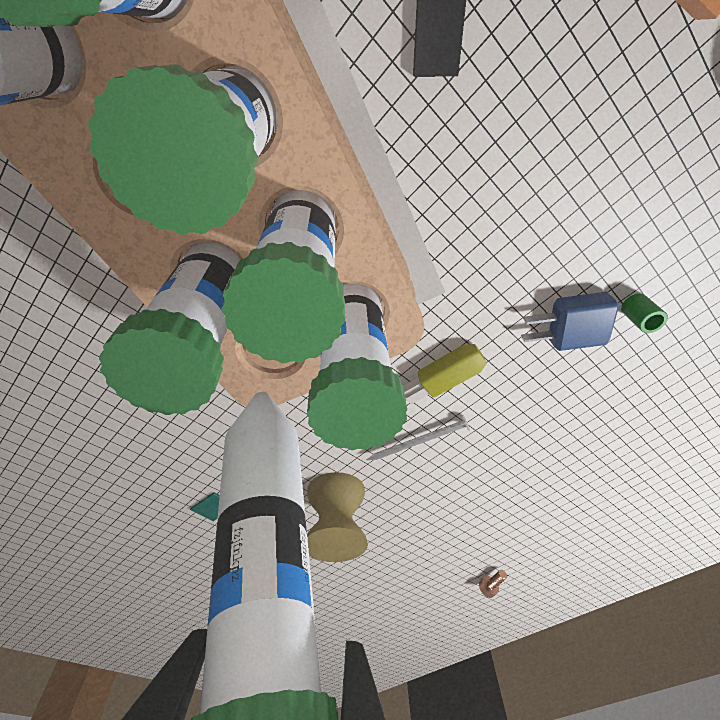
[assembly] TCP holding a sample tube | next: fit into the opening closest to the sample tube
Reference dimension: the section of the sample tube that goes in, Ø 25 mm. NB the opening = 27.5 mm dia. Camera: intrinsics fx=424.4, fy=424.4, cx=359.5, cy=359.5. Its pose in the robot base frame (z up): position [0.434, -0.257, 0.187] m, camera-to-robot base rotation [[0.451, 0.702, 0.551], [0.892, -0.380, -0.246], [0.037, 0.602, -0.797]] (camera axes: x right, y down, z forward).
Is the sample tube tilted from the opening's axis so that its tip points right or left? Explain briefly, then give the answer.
Tip at (262,397)
50 mm back along its center line: (262,508)
If it were straight, that would be at (237,510)
The difference has a component of 23.8 px right
At about 3.41 px/mm, that's 23.8 / 3.41 = 7.0 mm
Its rear end leans asin(7.0 / 50) = 8° that way, so its tip points left
Final answer: left
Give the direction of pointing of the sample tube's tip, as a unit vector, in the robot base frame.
[-0.07, -0.13, -0.99]
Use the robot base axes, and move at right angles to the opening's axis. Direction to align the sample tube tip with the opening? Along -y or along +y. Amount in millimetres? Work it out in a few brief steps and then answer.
Move right ≈ -0.4 mm, along [0.69, 0.72, 0.00]
Move to the far side ≈ 0.0 mm, along [0.72, -0.69, 0.00]
y: -0.4 × 0.72 + 0.0 × -0.69 = -0.3 mm
Final answer: -y, 0.3 mm
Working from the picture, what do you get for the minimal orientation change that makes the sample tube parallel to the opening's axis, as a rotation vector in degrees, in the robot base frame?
[7, -4, 0]
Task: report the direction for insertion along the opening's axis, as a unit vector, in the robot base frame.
[0.00, 0.00, -1.00]
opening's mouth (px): (271,352)
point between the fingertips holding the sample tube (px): (278,639)
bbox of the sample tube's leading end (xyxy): [253, 391, 270, 403]
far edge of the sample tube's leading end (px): (260,403)
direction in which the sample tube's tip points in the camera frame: [-0.18, -0.60, 0.78]
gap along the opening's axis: 30.3 mm
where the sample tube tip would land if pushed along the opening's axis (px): (271,352)
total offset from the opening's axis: 0.4 mm
